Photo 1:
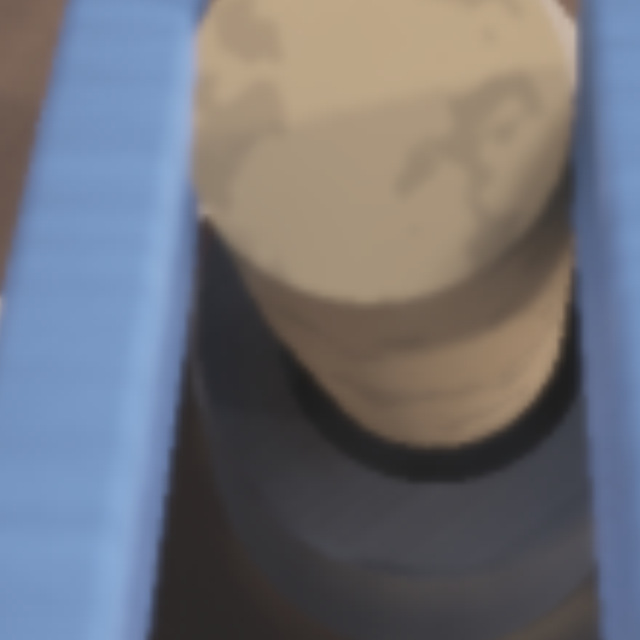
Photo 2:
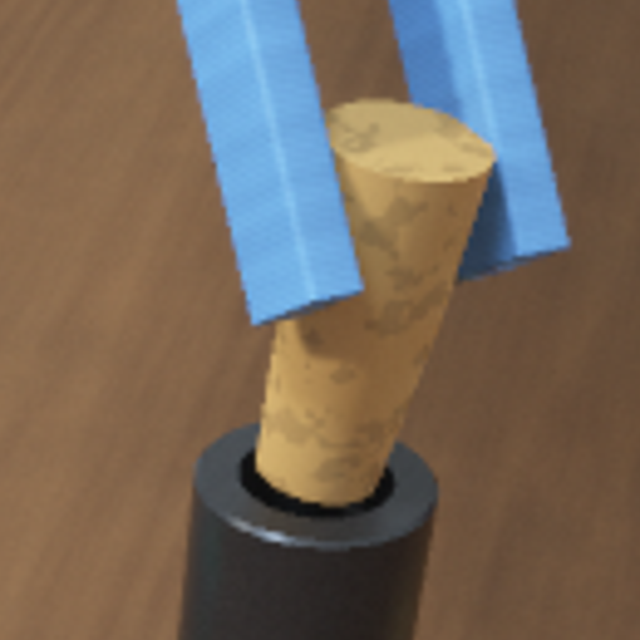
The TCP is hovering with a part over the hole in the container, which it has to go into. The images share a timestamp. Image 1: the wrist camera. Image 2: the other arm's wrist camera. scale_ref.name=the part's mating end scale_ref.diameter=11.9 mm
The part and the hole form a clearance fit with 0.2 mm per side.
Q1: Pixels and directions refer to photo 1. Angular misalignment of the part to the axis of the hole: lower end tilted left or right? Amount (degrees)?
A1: Right, 5 degrees
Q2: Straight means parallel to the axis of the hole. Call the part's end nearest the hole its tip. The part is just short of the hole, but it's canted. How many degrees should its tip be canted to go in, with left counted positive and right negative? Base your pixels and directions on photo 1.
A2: +5°
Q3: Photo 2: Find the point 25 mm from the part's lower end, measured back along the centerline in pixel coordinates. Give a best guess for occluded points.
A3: (394, 184)
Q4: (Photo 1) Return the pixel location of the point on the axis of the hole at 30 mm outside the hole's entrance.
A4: (451, 158)
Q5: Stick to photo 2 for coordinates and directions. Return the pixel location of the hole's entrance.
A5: (316, 476)
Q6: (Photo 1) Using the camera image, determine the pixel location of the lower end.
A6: (435, 319)
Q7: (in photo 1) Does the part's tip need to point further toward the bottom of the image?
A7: No
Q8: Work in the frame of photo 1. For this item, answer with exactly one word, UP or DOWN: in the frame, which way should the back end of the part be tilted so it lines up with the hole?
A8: DOWN
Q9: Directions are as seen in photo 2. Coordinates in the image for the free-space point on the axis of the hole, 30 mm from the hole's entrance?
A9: (364, 123)
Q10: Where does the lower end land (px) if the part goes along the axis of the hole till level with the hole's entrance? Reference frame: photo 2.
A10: (315, 476)
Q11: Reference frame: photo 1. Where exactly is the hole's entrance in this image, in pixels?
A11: (435, 320)
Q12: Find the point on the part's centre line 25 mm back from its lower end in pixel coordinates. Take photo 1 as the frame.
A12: (383, 136)
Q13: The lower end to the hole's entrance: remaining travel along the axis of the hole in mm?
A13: 0.7 mm
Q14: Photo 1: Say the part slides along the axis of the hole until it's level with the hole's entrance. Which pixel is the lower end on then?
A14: (434, 322)
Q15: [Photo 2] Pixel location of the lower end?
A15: (316, 469)
